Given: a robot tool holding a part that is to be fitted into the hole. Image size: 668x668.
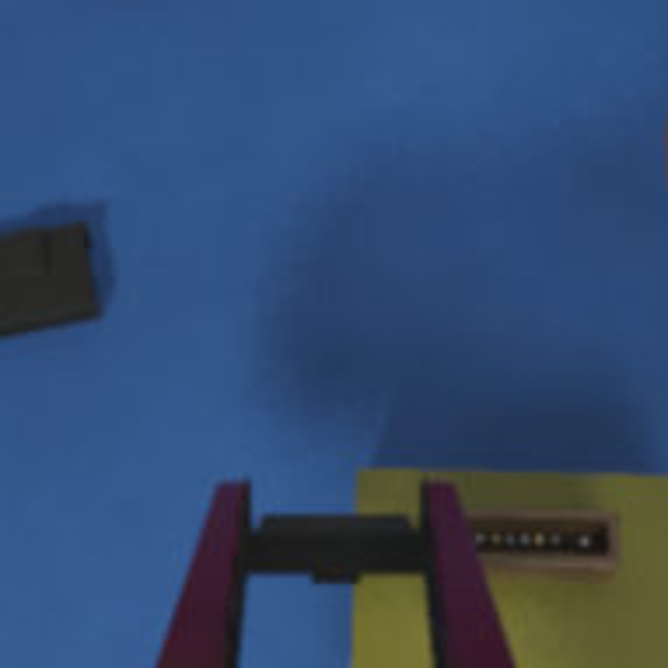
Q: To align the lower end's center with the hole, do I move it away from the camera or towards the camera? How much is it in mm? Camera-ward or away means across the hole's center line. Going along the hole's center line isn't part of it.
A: 6.9 mm away

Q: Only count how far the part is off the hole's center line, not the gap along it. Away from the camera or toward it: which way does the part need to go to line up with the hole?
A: away

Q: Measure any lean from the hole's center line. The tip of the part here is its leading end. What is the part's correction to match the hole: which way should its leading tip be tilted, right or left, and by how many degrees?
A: Right, 7 degrees

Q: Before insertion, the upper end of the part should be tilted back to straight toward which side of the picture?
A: Left

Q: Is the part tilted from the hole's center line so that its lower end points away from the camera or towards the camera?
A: away
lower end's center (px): (335, 530)
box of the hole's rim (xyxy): [459, 515, 610, 556]
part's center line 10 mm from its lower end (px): (335, 544)
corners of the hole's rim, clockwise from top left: (459, 515), (608, 519), (610, 556), (460, 552)
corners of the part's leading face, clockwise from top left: (261, 513), (408, 513), (408, 547), (262, 547)
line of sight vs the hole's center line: 22°
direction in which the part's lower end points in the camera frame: [0.00, -0.17, 0.99]
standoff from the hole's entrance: 2.5 mm
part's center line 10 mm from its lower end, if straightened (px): (335, 502)
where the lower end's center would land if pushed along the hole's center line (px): (335, 536)
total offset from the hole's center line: 26.3 mm
